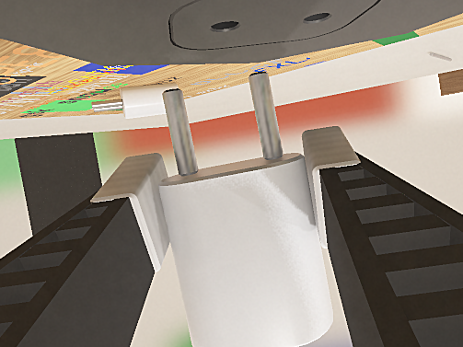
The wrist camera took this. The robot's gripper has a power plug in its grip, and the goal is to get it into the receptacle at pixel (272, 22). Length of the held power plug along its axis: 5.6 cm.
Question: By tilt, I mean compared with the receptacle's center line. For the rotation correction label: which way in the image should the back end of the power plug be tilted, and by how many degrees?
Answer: Left, 2°

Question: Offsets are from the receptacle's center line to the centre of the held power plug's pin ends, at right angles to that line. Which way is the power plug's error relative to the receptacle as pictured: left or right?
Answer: Left

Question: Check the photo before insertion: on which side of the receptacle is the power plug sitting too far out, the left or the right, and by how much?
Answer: The left, 14 mm

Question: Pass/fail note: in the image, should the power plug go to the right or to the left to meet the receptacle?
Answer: To the right

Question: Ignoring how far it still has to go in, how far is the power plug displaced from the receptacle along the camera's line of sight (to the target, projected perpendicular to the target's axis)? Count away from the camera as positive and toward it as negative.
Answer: +6 mm

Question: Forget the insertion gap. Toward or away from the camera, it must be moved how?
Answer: Toward the camera

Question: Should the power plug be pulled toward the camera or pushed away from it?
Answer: pulled
